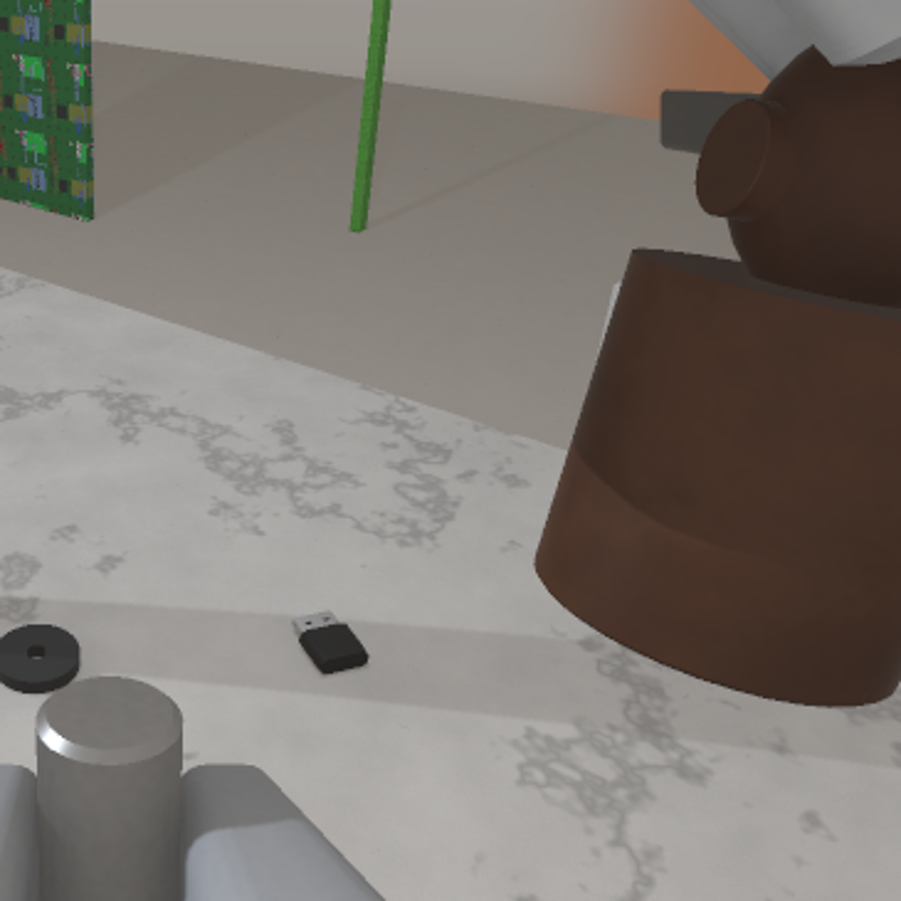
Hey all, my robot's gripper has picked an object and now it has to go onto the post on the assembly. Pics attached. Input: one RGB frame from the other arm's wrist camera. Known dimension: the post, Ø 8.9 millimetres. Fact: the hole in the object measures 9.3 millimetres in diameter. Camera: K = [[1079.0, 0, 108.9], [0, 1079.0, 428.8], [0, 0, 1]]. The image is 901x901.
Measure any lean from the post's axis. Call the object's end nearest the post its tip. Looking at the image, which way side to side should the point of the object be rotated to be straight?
Right
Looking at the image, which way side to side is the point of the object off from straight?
Left
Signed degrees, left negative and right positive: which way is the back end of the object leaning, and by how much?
+9°
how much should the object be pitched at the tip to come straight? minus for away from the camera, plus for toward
-3°
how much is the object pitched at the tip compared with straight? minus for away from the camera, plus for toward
+3°
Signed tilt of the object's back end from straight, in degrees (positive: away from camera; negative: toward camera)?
+3°
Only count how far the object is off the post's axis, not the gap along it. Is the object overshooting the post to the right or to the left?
right
